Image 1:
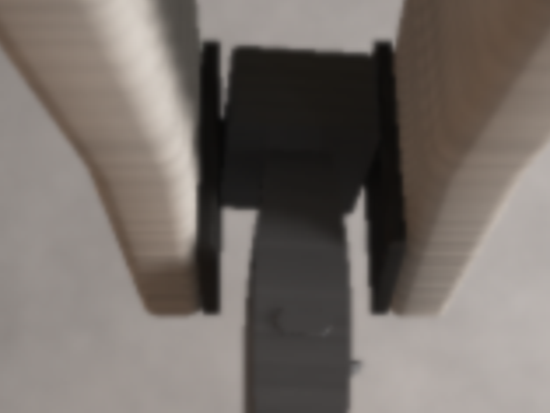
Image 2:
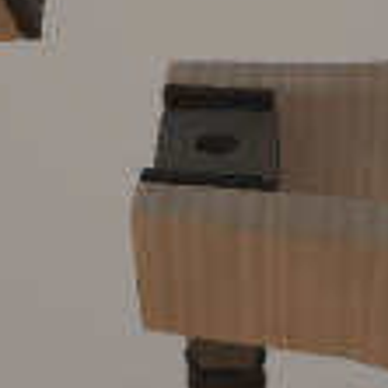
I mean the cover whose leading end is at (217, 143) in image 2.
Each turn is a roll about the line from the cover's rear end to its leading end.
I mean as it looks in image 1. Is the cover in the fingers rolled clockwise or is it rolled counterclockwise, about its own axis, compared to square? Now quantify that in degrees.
5 deg clockwise
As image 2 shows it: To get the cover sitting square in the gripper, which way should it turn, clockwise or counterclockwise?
Clockwise
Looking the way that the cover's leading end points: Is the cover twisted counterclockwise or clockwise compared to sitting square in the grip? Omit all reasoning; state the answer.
Clockwise
